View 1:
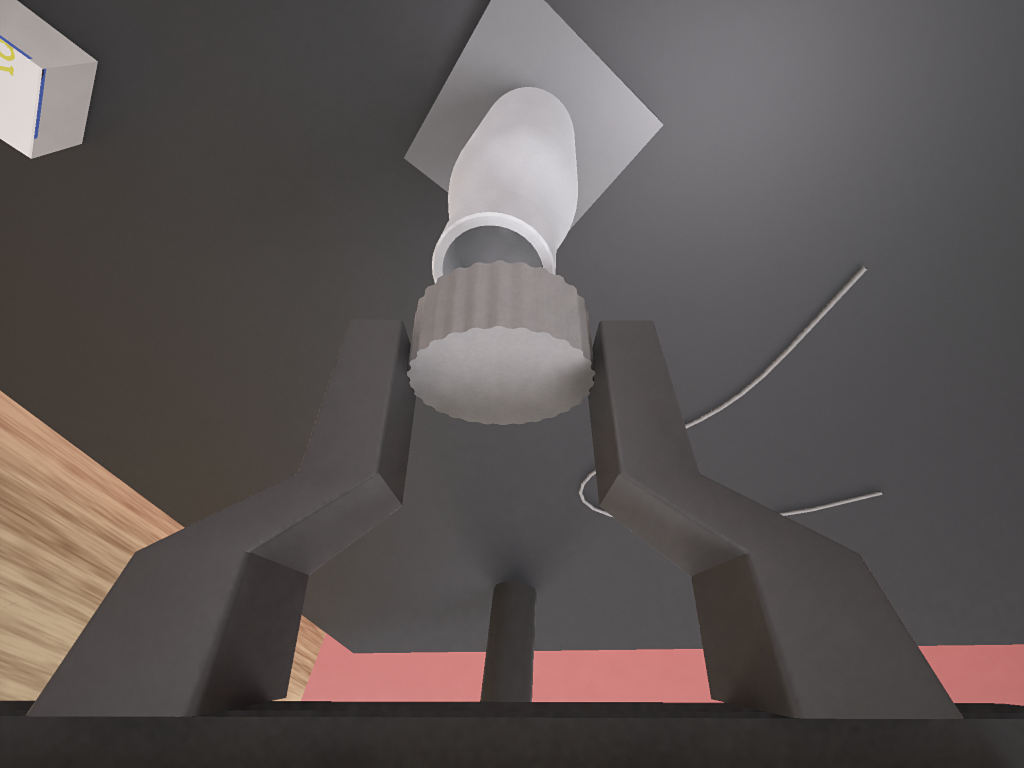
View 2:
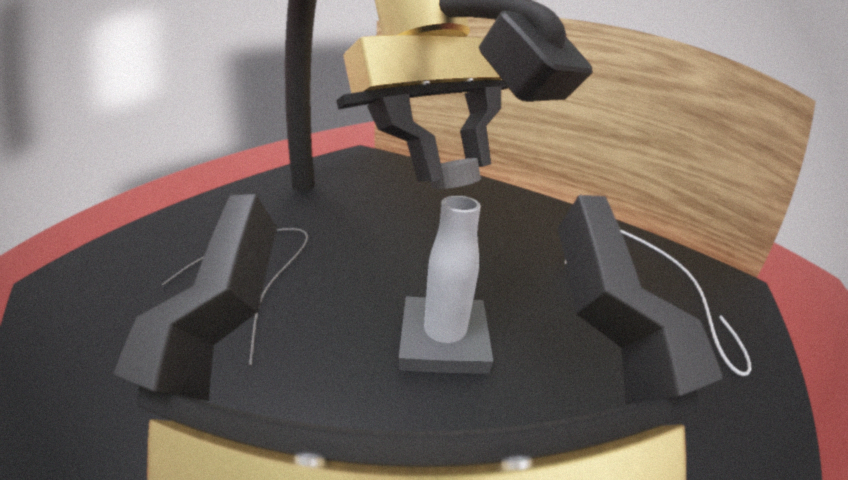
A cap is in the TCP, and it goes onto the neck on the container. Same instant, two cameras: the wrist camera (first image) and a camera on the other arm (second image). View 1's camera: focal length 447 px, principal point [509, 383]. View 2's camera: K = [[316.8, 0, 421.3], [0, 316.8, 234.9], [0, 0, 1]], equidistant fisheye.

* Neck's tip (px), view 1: [492, 275]
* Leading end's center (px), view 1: [502, 324]
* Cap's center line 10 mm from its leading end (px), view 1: [501, 369]
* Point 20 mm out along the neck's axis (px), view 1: [479, 328]
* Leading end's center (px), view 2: [456, 182]
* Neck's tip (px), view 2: [461, 203]
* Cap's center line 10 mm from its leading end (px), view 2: [453, 167]
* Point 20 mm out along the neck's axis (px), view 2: [464, 174]
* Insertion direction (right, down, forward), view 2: [-0.05, 0.87, 0.50]
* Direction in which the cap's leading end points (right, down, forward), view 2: [0.21, 0.93, 0.30]
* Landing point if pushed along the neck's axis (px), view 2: [454, 202]
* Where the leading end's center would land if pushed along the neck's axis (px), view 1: [509, 288]

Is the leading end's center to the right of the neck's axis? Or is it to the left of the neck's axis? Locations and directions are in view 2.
Left

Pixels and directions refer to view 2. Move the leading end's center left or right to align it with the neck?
Right

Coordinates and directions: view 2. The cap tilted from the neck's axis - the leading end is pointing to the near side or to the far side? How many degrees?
10° to the near side

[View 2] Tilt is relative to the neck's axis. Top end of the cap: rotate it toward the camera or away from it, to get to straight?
Toward

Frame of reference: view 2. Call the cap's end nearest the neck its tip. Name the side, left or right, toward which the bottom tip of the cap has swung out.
right

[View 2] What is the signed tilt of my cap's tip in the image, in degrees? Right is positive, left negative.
16°

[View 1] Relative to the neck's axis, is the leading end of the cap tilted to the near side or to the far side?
Near side

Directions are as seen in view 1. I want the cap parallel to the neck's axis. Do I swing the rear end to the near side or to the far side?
Near side
